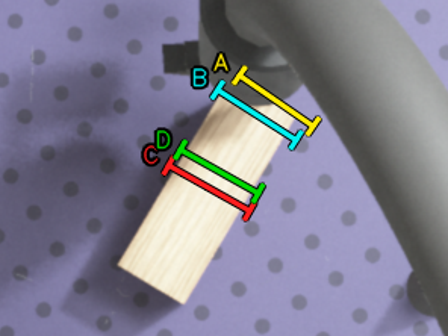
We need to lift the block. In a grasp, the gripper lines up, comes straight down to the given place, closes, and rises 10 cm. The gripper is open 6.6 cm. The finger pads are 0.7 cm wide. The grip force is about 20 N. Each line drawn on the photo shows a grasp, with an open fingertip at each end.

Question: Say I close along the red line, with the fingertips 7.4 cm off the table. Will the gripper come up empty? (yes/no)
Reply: yes
